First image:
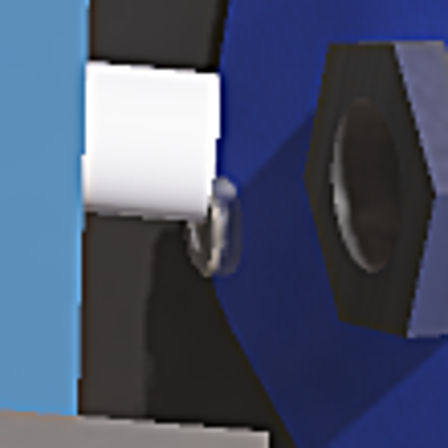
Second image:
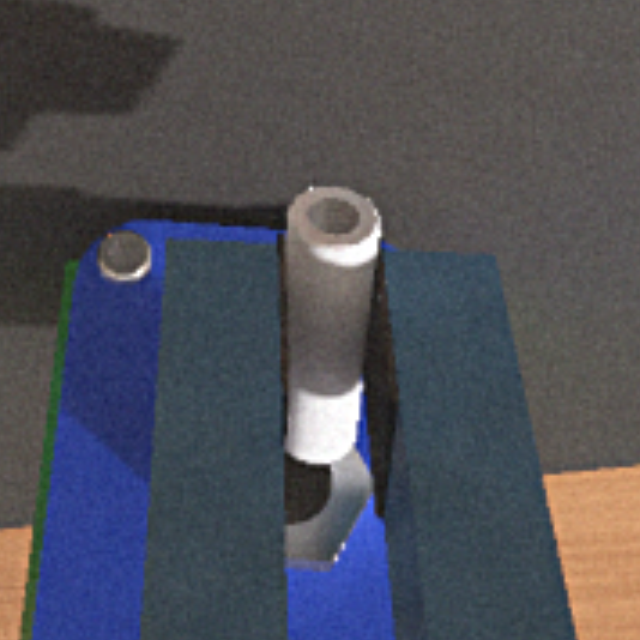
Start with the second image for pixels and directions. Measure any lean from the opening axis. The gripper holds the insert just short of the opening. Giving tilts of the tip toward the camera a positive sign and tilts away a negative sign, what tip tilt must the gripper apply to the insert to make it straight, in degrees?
-17°

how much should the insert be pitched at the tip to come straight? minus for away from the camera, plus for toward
-17°

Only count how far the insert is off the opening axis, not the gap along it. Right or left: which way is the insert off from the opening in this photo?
It's off to the right.

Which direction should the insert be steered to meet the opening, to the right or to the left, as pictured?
It should be steered to the left.

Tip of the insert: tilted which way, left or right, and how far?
6° to the right

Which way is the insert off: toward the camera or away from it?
Away from the camera, 2.0 mm.
